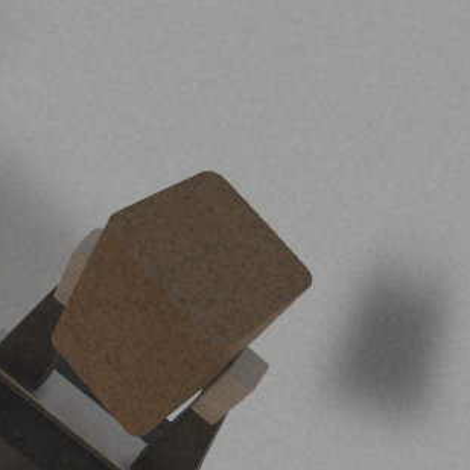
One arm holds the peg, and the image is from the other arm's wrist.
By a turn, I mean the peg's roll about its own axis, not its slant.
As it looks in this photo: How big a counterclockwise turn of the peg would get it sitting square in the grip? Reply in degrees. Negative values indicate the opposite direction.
12

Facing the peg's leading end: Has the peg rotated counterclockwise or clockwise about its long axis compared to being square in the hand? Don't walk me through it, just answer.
clockwise
